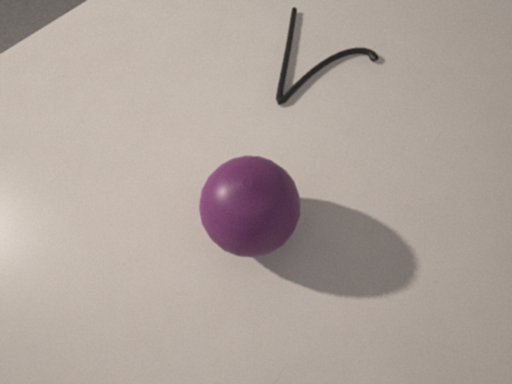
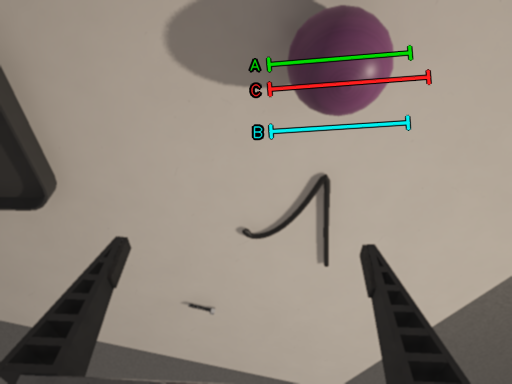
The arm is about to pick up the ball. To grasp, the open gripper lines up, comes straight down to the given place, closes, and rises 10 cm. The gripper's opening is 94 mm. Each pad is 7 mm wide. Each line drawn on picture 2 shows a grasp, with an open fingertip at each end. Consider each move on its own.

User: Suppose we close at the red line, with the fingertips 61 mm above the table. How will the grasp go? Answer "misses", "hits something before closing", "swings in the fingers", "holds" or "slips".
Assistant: slips

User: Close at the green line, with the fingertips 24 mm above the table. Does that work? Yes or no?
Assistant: Yes
